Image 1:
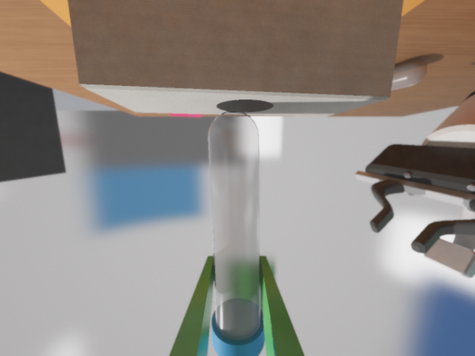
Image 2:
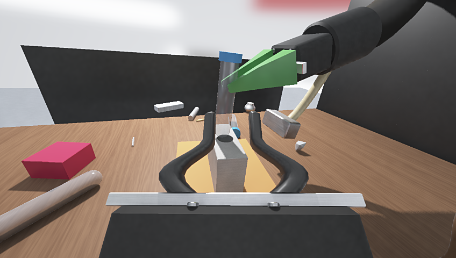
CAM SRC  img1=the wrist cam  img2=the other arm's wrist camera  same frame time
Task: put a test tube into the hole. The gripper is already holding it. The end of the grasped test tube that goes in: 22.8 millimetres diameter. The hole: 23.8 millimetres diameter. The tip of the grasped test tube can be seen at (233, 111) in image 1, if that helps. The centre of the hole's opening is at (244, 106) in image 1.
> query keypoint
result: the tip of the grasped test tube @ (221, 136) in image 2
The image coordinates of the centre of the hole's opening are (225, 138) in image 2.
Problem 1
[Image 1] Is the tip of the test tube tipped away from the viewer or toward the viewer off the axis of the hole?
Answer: Away

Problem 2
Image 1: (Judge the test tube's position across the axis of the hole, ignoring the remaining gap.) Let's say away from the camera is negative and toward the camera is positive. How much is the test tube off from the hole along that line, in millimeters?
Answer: -4.1 mm

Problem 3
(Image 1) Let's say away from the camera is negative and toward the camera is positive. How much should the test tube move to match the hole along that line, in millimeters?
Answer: +4.1 mm

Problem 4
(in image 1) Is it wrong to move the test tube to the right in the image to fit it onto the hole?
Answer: No

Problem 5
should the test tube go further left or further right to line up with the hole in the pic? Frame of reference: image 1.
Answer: further right
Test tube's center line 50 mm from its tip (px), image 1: (235, 220)
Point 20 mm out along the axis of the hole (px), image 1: (244, 155)
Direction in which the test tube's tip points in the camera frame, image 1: [-0.02, -0.99, -0.13]
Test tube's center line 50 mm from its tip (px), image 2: (225, 103)
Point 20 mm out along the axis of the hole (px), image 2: (226, 125)
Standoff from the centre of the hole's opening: 1.1 mm
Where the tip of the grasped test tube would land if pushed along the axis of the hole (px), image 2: (221, 137)
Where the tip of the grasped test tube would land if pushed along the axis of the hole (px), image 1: (233, 109)
